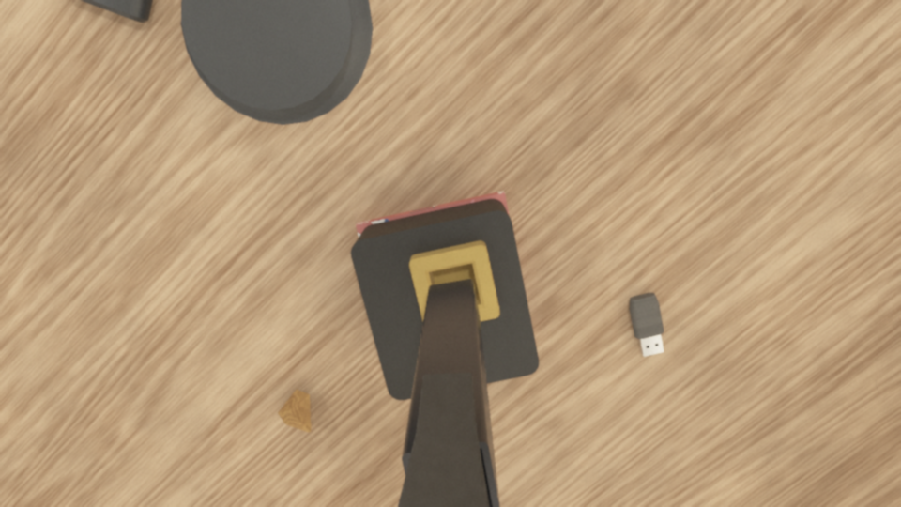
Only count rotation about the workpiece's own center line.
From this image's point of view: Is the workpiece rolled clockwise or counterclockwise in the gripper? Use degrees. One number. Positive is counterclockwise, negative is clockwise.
8
